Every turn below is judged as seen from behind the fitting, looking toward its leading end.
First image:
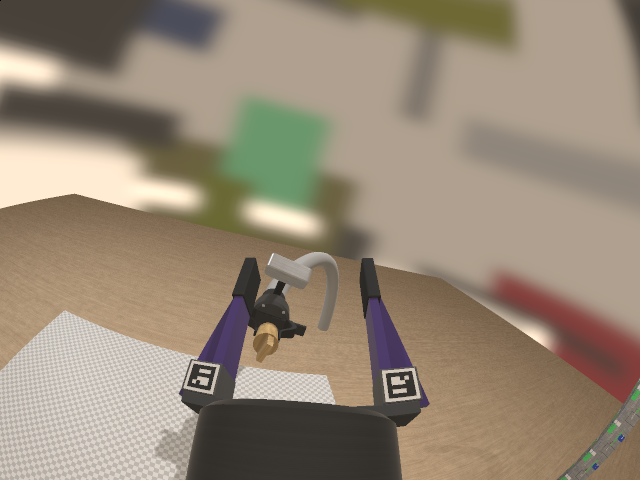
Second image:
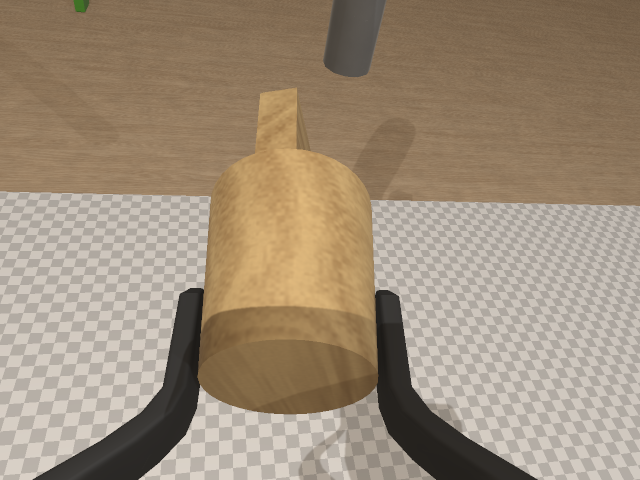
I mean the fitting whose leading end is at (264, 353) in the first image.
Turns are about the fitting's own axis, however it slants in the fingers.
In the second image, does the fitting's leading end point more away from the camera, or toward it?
away
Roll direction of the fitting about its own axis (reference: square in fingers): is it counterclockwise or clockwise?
counterclockwise
